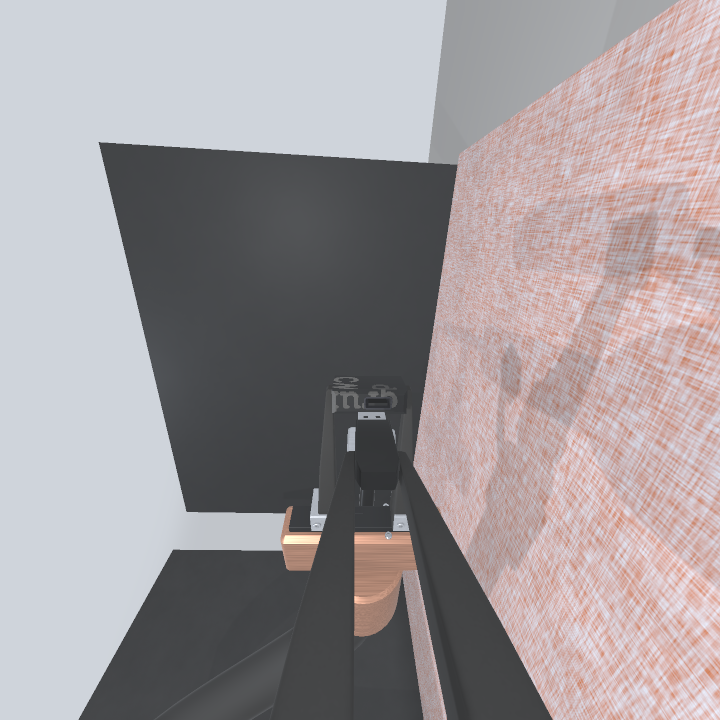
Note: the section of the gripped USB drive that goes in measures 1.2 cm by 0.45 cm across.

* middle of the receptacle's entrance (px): [378, 403]
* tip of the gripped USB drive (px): [371, 416]
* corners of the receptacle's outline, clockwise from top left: [365, 398], [390, 398], [390, 408], [365, 407]
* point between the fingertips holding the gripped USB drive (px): [375, 456]
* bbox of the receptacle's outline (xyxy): [365, 398, 390, 408]
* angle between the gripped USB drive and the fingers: 0.0°
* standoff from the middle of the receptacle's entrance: 17 mm
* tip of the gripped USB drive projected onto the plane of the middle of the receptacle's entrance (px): [369, 402]
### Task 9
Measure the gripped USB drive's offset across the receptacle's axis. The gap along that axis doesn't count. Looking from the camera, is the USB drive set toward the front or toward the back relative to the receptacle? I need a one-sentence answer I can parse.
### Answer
It is set toward the front.
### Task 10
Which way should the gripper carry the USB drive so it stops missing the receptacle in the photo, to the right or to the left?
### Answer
It should carry it to the right.
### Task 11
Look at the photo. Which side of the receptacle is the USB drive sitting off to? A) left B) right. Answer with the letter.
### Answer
A
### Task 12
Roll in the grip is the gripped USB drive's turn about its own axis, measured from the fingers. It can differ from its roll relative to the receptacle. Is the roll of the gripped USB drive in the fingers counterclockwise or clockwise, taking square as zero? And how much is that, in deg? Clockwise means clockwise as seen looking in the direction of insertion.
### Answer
0.0°
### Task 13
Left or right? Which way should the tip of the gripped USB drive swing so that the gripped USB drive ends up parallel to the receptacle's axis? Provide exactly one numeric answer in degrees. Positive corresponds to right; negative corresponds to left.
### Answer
0.0
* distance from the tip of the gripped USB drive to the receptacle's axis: 4 mm
